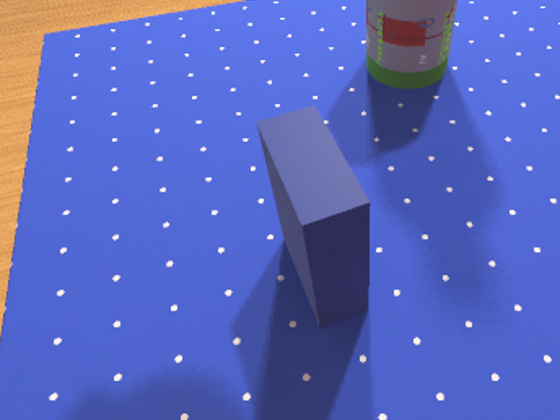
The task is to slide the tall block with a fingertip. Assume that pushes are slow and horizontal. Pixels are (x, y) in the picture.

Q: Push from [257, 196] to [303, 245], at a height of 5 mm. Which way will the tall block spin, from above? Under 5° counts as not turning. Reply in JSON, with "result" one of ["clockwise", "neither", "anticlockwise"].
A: {"result": "neither"}
